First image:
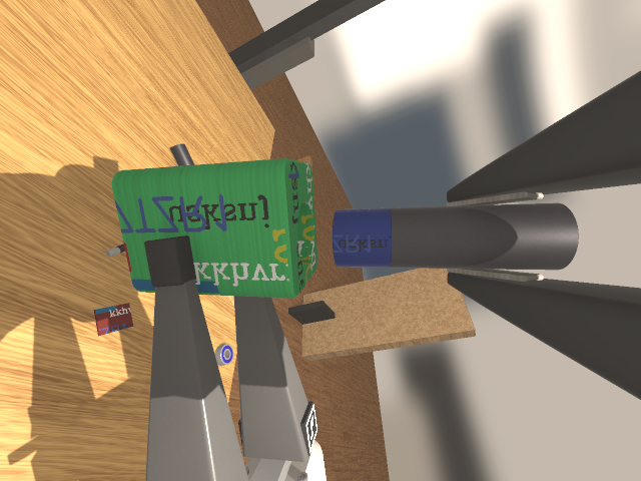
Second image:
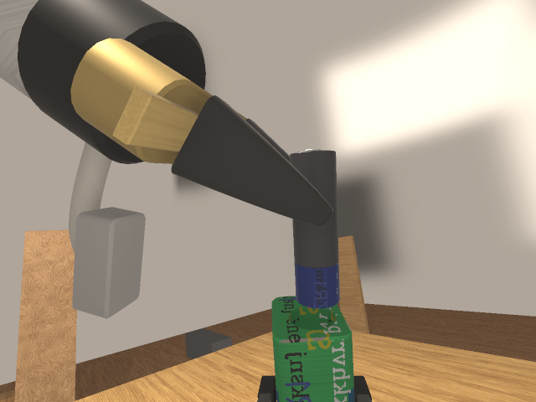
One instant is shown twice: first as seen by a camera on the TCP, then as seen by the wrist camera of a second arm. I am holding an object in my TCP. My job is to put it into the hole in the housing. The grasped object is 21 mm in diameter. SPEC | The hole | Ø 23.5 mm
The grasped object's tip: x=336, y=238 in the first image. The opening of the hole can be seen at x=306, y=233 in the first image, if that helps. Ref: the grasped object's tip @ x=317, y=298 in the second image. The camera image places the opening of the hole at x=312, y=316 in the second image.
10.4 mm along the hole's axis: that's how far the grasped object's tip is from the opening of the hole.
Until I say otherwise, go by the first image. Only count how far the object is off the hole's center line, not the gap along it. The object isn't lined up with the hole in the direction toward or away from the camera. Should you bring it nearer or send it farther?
Nearer
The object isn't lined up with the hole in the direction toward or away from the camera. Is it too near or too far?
Too far
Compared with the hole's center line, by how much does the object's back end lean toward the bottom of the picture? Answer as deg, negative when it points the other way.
0
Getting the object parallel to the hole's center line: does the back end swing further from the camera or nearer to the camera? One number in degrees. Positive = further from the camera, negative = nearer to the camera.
-1
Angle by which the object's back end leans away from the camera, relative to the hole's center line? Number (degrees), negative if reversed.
+1
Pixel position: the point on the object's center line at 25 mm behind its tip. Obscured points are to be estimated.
x=407, y=237
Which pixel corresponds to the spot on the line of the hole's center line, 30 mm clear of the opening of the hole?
x=392, y=231
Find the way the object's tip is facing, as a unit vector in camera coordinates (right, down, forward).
[-0.98, 0.01, 0.20]
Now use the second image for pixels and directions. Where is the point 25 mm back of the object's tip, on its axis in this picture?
x=315, y=248
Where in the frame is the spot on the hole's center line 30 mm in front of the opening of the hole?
x=309, y=257
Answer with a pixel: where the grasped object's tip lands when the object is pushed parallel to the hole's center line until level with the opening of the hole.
x=318, y=318
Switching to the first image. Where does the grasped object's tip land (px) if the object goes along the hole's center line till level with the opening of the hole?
x=309, y=238
